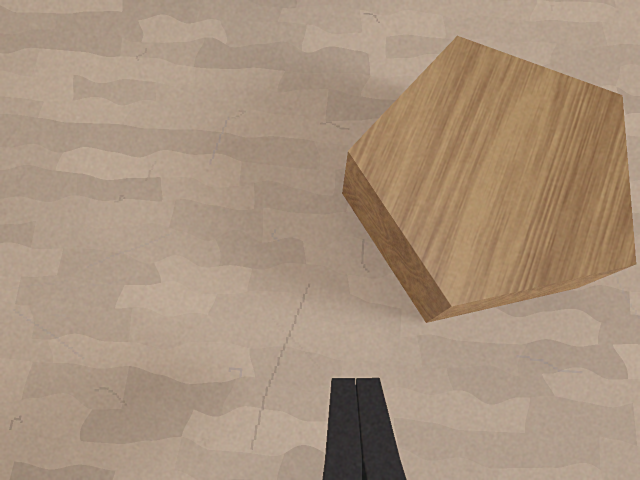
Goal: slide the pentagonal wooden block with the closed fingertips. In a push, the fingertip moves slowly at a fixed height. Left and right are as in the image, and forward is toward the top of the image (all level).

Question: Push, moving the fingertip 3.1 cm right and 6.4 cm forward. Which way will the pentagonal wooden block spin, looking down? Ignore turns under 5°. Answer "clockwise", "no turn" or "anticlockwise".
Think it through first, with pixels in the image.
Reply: The push goes from (354, 398) to (459, 162).
In the image, it goes mostly up.
The center of mass is at (484, 186). Projected to the push's height, it's at (496, 172).
The push's line passes left of the center of mass.
Pushing up, left of the center of mass, turns it clockwise.
Answer: clockwise

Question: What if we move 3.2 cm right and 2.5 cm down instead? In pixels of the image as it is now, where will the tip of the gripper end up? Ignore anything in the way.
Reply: (457, 398)
